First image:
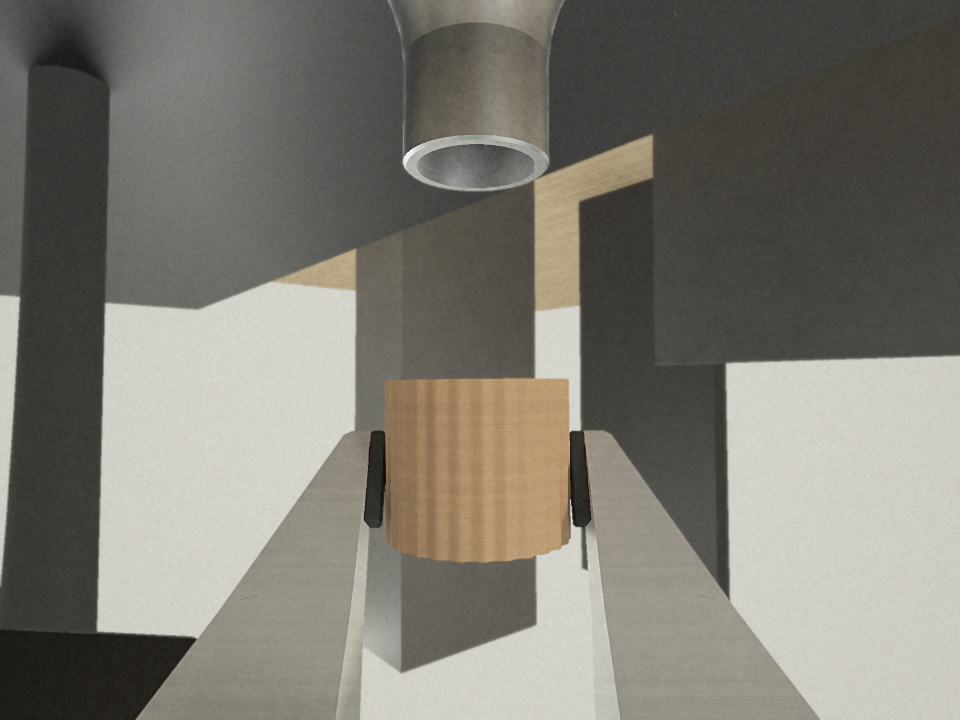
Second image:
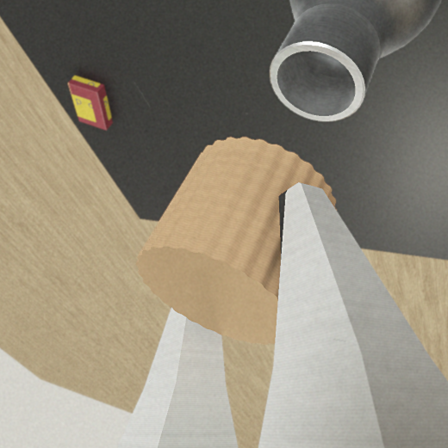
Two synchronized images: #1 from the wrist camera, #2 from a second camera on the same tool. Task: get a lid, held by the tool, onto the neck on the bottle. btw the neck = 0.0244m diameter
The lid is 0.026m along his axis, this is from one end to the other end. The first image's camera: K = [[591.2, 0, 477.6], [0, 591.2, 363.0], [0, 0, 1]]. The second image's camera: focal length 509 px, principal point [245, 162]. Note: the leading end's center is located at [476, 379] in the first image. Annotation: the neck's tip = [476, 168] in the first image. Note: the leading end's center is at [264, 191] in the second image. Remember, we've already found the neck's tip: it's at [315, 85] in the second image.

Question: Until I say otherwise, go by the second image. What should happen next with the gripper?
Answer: It's lined up and straight, so guide it straight on.
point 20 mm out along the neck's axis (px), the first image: [476, 286]
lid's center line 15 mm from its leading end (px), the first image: [477, 470]
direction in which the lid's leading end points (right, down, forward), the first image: [-0.01, -1.00, 0.03]
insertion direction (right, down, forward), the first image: [0.00, -1.00, 0.04]
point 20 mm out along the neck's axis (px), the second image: [289, 140]
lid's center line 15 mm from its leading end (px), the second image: [236, 250]
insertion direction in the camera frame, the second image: [0.37, -0.71, 0.60]
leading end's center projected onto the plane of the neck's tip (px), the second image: [314, 85]
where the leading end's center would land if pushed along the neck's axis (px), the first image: [476, 168]
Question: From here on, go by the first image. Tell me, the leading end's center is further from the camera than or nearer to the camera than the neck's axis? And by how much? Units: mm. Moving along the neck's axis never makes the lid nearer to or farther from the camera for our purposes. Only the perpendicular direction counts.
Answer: 0 mm
